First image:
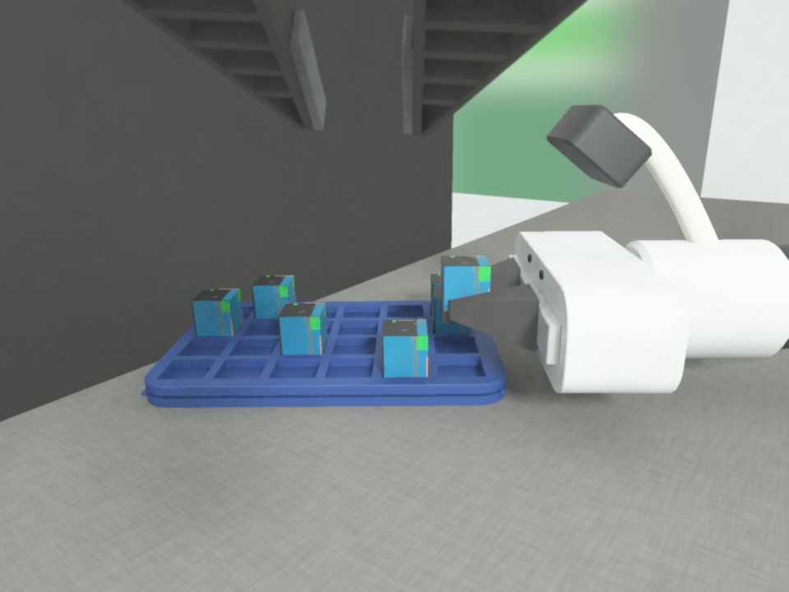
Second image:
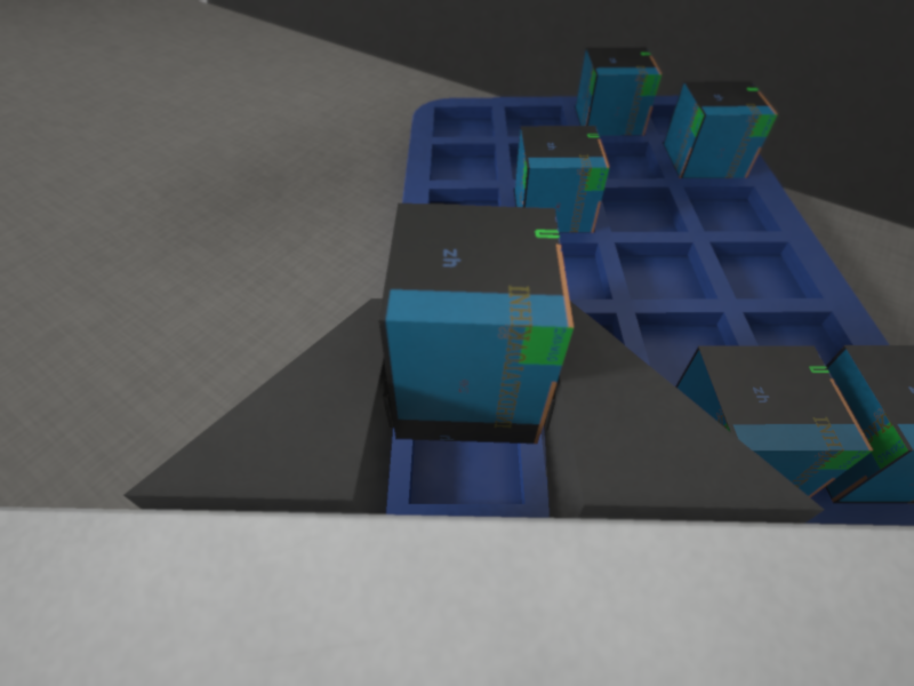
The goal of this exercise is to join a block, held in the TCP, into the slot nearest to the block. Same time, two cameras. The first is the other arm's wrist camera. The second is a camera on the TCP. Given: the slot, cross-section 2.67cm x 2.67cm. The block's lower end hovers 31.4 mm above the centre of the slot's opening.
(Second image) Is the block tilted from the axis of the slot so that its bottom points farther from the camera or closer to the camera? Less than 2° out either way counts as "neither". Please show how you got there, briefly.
If it were straight, the block would be seen about 35° from end-on
It's seen about 35° from end-on
Its top leans 35 - 35 = 0°
Final answer: neither
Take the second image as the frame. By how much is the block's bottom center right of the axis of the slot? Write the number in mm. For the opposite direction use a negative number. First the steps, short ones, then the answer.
Bottom at [467, 383], slot at [466, 450]
Gap along the axis ≈ 31.4 mm
Pushed straight in, it lands at [466, 456]
Its miss has a component of 0.7 px right
Scale that way ≈ 4.1 px/mm
Offset = 0.7 / 4.1 = 0.2 mm
Final answer: 0.2
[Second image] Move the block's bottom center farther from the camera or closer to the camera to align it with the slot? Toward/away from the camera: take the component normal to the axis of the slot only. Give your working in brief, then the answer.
The second image: bottom at [467, 383], slot at [466, 450]
The first image: bottom at [463, 316], slot at [460, 366]
Let g be the gap along the axis, d the offset away from the second image's camera, and s the offset to the right in the second image
s ≈ 0.2 mm
In the second image it looks 12.9 mm out along the axis: 0.46 g + 0.89 d = 12.9
In the first image it looks 28.5 mm out along the axis: 0.9 g - 0.03 d + 0.43 s = 28.5
Solving: g = 31.5 mm, d = -1.8 mm
Final answer: farther
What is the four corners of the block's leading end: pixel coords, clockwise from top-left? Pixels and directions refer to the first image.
[440, 309], [484, 309], [489, 323], [442, 323]
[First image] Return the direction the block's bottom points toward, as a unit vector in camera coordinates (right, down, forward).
[0.02, 0.96, 0.28]
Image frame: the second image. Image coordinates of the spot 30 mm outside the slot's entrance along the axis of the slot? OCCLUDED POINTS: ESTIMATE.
[466, 380]
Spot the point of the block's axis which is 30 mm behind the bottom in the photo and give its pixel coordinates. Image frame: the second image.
[475, 268]
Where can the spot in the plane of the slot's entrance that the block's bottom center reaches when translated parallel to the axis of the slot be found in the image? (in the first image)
[462, 366]
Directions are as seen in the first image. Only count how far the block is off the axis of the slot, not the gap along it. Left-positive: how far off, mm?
-1.6 mm
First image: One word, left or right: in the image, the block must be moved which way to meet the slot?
left
